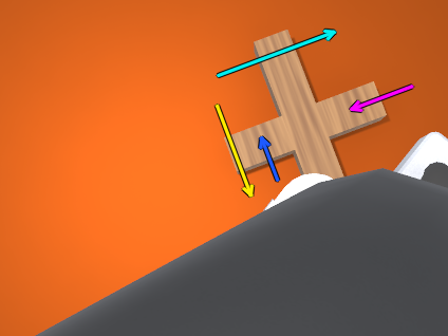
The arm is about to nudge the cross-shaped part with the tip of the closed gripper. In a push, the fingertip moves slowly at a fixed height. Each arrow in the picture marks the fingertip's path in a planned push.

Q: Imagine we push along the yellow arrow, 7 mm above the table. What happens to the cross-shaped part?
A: It slides, and turns counterclockwise by about 35° (seen from above).
